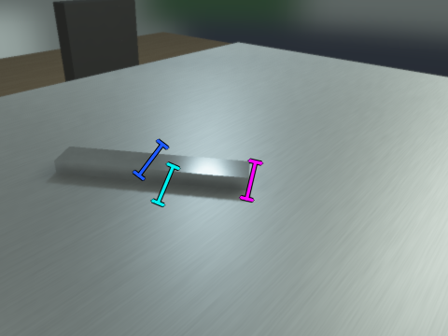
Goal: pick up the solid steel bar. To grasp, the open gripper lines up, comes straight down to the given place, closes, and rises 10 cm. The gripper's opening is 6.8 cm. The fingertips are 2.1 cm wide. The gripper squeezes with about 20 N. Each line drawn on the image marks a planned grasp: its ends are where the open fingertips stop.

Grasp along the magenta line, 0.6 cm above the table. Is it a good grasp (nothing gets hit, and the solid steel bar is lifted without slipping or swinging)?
No
